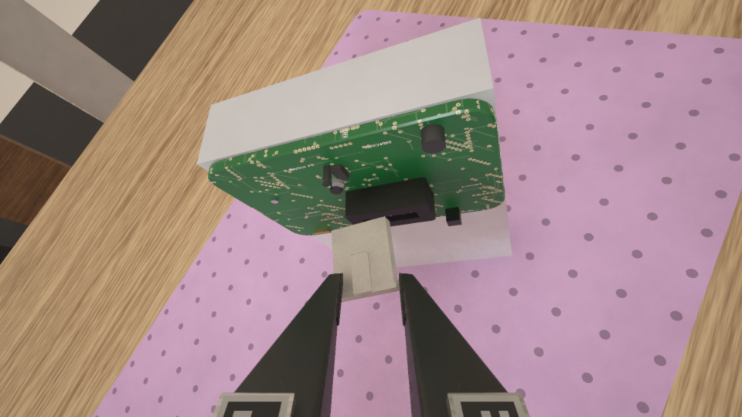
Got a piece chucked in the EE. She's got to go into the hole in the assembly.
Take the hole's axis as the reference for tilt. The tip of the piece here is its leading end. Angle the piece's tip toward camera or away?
toward

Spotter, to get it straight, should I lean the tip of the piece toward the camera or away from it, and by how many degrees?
Toward the camera, 2.4°

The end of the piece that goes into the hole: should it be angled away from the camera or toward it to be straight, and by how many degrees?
Toward the camera, 2.4°

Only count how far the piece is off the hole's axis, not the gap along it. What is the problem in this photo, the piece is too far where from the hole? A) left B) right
A

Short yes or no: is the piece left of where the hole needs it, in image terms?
Yes

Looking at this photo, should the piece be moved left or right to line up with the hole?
It should be moved right.

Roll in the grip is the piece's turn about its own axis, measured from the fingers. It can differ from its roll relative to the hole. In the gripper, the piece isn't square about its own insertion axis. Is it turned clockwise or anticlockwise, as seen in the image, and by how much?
anticlockwise, 22.4°

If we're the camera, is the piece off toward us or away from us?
toward us

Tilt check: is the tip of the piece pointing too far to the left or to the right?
left

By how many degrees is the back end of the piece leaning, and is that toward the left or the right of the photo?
6.0°, toward the right.
